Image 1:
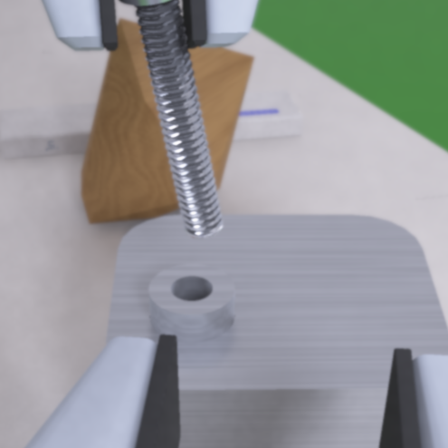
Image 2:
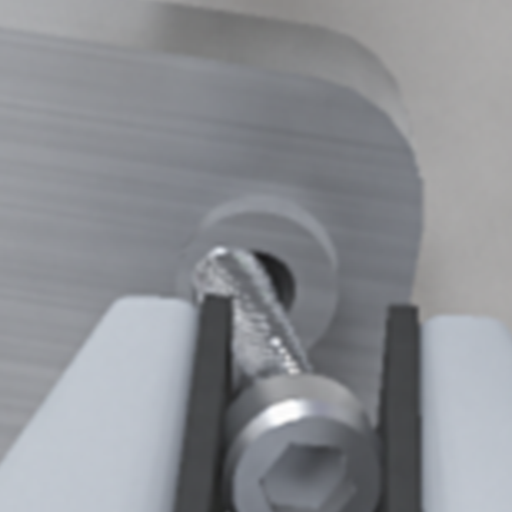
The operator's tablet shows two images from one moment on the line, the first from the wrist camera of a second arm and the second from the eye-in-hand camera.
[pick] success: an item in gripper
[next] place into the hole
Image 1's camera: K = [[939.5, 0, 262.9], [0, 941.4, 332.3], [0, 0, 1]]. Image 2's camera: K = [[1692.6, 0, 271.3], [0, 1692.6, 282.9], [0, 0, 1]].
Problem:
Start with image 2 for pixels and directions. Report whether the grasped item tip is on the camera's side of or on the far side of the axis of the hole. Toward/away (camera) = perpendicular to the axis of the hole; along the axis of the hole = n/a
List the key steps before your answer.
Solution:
Image 2: tip at (228, 282), hole at (256, 289)
Image 1: tip at (204, 228), hole at (191, 288)
Let g be the gap along the axis, d the offset away from image 2's camera, and s the offset to the right in image 2
s ≈ -2.4 mm
In image 2 it looks -0.1 mm out along the axis: 0.27 g + 0.96 d + 0.03 s = -0.1
In image 1 it looks 8.9 mm out along the axis: 0.81 g + 0.59 d + 0.04 s = 8.9
Solving: g = 14.0 mm, d = -4.0 mm
Answer: Camera's side
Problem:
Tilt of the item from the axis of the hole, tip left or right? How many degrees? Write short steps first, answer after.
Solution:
Tip at (228, 282)
30 mm back along its center line: (280, 415)
If it were straight, that would be at (196, 414)
The difference has a component of 81.9 px right
At about 16.57 px/mm, that's 81.9 / 16.57 = 4.9 mm
Its back end leans asin(4.9 / 30) = 9° that way, so its tip points left
Answer: Left, 9°
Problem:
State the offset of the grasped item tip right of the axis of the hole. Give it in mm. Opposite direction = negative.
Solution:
-2.4
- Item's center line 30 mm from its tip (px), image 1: (163, 35)
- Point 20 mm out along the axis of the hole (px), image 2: (244, 361)
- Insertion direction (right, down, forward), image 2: [0.04, -0.27, 0.96]
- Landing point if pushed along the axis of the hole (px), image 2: (238, 239)
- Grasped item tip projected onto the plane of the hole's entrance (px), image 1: (205, 304)
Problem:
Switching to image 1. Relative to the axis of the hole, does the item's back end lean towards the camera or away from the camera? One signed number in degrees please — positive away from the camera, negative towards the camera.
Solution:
-1
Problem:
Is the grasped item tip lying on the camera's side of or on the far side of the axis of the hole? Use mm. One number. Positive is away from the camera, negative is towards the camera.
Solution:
-4.2
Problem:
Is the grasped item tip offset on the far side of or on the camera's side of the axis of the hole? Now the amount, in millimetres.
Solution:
Camera's side, 4.2 mm
